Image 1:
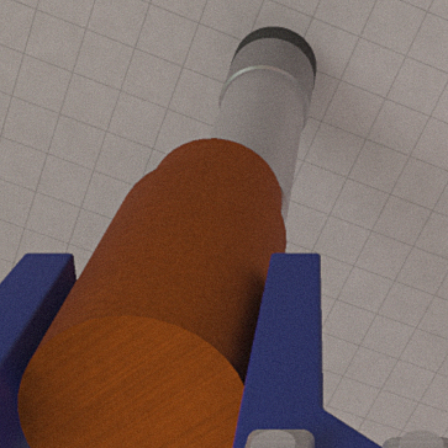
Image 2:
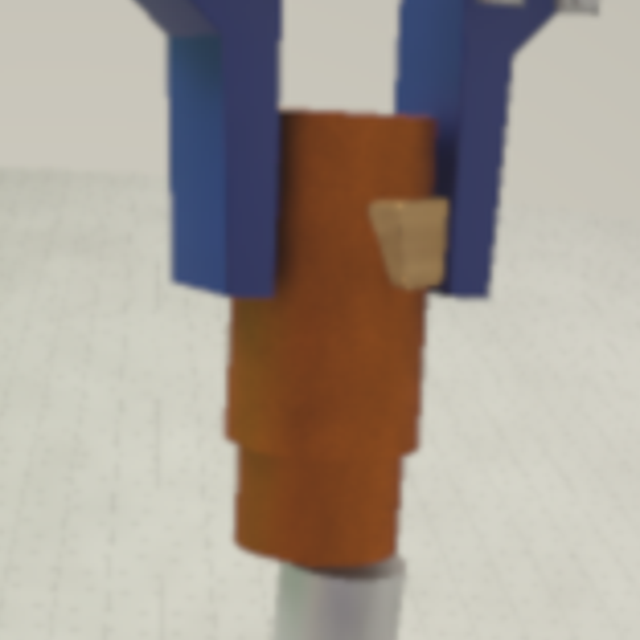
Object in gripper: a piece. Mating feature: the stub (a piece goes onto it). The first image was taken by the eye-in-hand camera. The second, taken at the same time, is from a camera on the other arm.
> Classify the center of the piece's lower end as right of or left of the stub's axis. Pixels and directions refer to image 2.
left

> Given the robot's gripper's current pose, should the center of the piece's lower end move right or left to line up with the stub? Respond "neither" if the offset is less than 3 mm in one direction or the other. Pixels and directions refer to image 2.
right

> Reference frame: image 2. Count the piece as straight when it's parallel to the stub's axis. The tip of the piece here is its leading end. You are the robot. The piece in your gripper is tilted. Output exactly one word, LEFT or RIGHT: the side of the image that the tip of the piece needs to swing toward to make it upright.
LEFT

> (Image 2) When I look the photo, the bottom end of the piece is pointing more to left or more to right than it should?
right

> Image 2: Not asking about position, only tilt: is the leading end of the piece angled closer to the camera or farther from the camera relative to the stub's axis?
closer

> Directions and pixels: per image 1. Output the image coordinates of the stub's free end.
[237, 207]

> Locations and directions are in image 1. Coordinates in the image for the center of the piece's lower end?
[216, 199]

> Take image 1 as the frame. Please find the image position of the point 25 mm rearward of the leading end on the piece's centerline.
[194, 258]

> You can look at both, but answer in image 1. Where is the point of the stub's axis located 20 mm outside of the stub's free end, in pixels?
[222, 262]

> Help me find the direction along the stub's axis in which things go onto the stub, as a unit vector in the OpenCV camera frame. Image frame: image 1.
[0.01, -0.45, 0.89]

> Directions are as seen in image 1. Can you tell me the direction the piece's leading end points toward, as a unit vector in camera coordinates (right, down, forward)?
[0.00, -0.37, 0.93]

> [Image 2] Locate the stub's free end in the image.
[343, 557]

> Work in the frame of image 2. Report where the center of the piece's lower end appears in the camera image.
[315, 545]

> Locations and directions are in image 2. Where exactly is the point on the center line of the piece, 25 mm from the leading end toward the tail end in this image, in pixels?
[324, 390]

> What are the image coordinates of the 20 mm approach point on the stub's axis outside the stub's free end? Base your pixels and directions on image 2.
[356, 437]

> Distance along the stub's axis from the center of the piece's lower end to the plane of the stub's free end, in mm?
1 mm

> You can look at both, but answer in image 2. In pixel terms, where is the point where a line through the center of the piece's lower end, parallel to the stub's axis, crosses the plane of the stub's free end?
[314, 553]

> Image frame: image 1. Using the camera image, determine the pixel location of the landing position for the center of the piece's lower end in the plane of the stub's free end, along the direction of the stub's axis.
[217, 196]

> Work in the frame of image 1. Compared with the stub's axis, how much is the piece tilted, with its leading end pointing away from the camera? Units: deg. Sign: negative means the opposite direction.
+5
